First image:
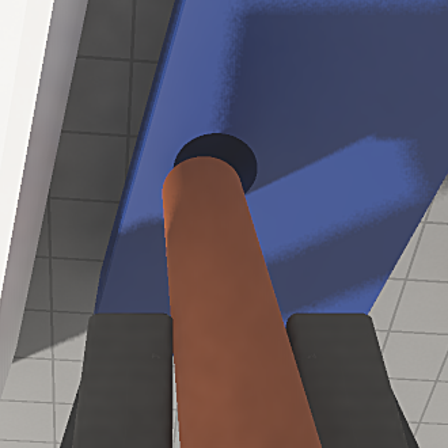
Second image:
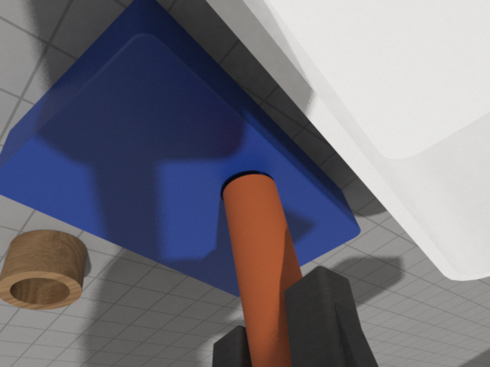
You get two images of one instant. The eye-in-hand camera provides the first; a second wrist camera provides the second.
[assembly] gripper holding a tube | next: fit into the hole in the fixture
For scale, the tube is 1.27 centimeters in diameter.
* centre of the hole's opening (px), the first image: [215, 170]
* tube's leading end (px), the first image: [201, 191]
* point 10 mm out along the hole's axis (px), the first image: [219, 205]
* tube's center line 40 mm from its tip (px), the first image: [241, 404]
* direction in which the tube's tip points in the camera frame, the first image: [-0.06, -0.42, 0.91]
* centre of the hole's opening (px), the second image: [248, 190]
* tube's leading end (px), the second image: [249, 192]
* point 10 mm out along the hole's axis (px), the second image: [256, 222]
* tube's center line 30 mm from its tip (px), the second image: [278, 318]
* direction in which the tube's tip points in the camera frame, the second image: [-0.17, -0.77, 0.62]
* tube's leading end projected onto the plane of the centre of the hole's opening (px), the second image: [247, 182]
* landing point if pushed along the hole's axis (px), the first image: [201, 180]
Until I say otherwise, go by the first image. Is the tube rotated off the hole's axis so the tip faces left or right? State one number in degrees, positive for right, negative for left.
-4
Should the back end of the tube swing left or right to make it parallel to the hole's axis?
left
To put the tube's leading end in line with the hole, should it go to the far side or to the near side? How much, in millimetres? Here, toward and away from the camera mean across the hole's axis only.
near side, 1.8 mm
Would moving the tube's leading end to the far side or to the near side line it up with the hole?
near side
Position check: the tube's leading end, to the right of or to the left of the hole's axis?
left
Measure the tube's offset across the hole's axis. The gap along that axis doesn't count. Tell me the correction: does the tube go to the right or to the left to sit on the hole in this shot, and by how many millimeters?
To the right, 2.4 millimeters
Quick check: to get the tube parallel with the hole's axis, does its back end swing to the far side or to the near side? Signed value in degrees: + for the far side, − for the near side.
2
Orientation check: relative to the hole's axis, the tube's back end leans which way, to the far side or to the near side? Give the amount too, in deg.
near side, 2°
